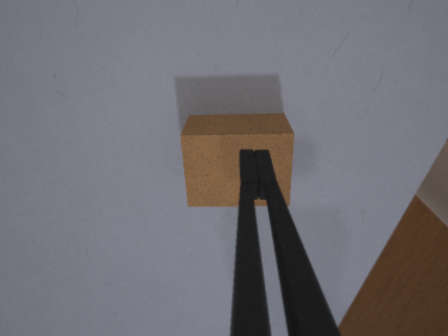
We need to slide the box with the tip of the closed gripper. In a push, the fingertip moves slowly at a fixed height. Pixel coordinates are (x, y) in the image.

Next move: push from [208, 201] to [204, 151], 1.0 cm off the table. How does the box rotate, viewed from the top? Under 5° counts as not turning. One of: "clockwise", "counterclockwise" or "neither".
clockwise
